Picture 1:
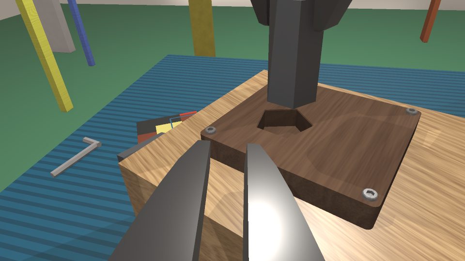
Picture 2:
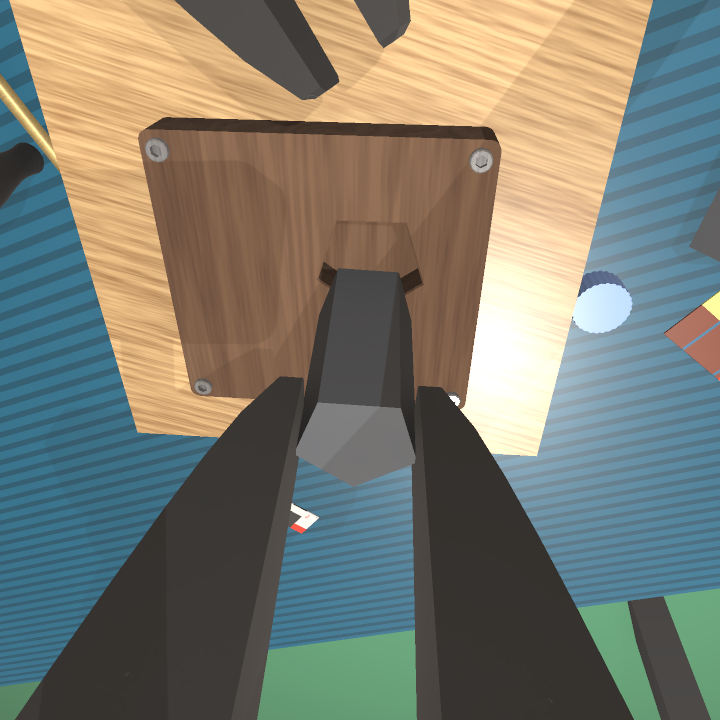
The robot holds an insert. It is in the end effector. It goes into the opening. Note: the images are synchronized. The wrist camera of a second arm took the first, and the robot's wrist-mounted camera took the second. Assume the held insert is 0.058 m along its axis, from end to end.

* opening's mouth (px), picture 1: (283, 121)
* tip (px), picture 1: (290, 98)
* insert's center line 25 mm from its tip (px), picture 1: (293, 58)
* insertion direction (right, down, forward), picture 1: [0.04, 0.83, 0.56]
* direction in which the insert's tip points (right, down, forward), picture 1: [0.03, 0.87, 0.50]
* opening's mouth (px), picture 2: (370, 265)
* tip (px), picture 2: (366, 305)
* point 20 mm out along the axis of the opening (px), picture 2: (365, 295)
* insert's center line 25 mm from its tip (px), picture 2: (362, 355)
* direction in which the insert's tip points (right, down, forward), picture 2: [0.04, -0.63, 0.78]
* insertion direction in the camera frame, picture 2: [0.07, -0.57, 0.82]
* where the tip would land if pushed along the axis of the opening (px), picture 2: (369, 285)
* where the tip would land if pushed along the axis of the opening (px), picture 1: (289, 116)

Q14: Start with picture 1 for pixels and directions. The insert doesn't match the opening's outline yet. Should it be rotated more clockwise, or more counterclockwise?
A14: It should be rotated more counterclockwise.

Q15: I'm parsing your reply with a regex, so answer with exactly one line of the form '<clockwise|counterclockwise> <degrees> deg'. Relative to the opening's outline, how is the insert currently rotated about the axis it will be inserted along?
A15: clockwise 3 deg

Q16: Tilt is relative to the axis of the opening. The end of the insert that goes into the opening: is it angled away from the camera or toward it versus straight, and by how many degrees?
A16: Toward the camera, 4°

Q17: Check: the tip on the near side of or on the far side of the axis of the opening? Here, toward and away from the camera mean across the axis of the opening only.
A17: far side
